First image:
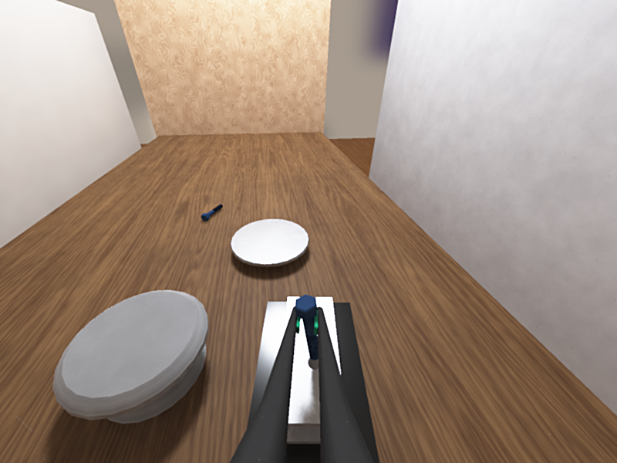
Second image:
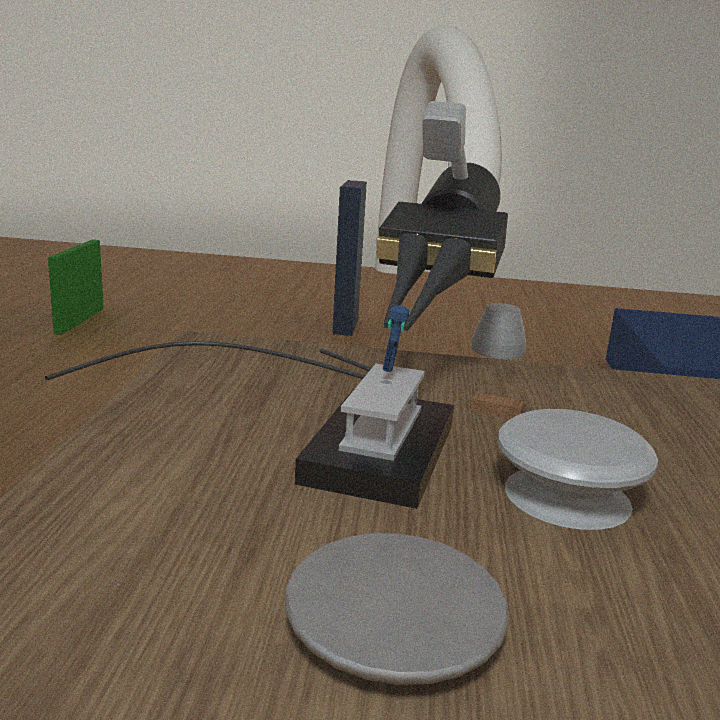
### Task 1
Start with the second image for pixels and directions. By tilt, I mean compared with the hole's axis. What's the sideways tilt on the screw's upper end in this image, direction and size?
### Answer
Right, 7°
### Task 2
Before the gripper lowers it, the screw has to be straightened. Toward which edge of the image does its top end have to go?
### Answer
Left
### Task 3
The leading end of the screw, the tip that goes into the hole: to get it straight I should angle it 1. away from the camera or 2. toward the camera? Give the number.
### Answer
2
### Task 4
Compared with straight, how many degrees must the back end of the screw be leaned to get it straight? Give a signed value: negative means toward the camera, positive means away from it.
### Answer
+6°
